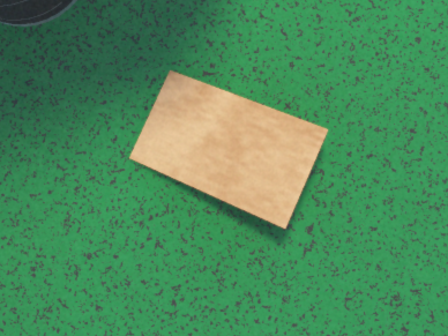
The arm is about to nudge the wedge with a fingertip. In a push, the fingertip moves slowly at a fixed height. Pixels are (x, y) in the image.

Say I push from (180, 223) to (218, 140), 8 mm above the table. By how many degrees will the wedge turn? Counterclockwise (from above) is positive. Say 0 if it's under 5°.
-33
